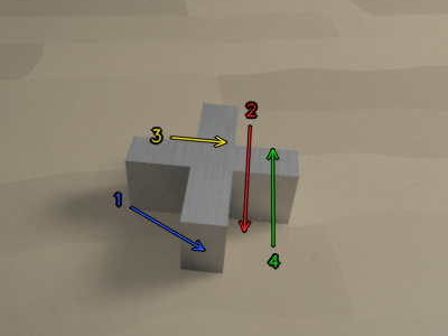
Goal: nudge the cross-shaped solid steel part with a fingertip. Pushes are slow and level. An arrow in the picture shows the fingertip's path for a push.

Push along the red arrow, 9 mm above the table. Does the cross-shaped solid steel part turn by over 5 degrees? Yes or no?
Yes
